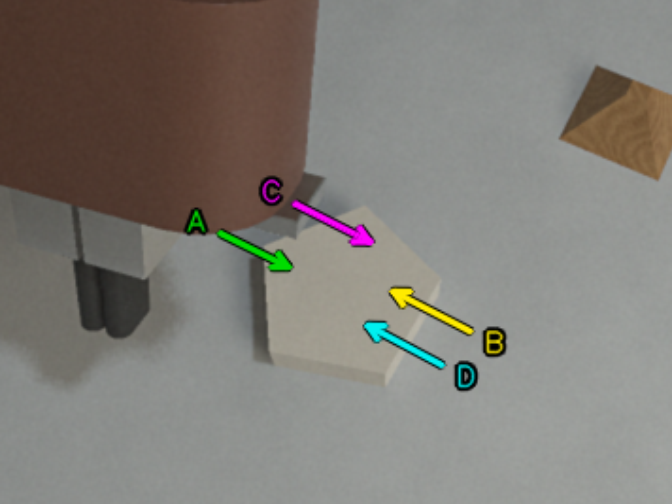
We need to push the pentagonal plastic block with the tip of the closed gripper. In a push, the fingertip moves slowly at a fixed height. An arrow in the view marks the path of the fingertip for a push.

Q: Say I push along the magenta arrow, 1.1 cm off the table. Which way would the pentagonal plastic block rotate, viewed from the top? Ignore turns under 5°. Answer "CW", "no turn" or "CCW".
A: CW
